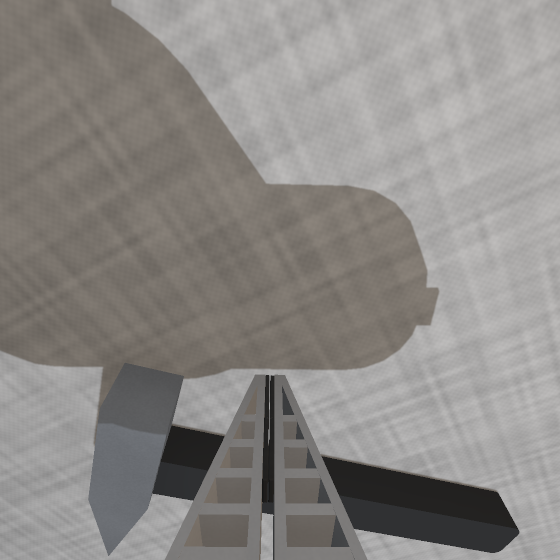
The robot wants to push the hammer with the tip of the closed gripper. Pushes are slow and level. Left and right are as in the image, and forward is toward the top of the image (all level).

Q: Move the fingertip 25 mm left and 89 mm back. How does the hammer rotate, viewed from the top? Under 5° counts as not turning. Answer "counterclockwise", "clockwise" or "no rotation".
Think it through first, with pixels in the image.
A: The push goes from [269, 385] to [214, 539].
In the image, it goes mostly down.
The center of mass is at [157, 459]. Projected to the push's height, it's at [155, 465].
The push's line passes right of the center of mass.
Pushing down, right of the center of mass, turns it clockwise.
Answer: clockwise

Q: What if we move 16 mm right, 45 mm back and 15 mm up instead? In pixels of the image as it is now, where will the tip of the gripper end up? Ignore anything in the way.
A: [315, 513]

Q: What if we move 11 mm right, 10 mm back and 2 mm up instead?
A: [301, 413]

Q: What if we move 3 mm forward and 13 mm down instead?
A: [270, 353]
